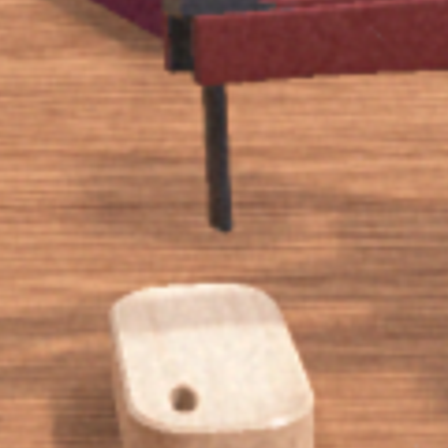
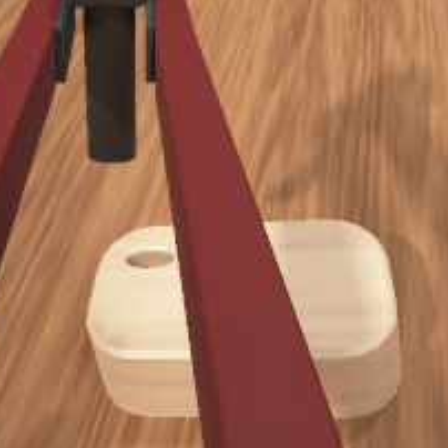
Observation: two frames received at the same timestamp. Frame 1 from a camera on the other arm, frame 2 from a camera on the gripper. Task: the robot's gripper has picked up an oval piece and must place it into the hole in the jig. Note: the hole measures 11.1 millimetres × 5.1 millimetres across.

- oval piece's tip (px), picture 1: (220, 227)
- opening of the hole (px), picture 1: (182, 397)
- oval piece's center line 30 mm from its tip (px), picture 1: (212, 60)
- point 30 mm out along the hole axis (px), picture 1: (179, 250)
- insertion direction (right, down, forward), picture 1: [0.03, 0.91, 0.42]
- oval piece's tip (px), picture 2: (112, 158)
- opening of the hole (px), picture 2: (149, 257)
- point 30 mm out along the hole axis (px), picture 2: (124, 150)
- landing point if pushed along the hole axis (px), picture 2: (143, 283)
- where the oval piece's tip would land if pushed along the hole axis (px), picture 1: (221, 396)

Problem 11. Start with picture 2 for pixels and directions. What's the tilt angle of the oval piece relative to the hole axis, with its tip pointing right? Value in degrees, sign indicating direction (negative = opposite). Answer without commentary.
-10

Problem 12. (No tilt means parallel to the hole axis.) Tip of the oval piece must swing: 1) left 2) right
2

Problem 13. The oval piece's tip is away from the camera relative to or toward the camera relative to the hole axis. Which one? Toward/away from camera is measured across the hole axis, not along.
toward

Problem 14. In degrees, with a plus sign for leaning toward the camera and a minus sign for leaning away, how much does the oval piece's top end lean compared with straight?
+3°

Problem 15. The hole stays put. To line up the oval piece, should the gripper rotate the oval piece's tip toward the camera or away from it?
Rotate the tip 3° toward the camera.

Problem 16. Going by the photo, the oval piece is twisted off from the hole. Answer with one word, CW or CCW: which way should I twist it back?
CW

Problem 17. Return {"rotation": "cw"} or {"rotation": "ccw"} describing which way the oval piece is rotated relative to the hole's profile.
{"rotation": "ccw"}
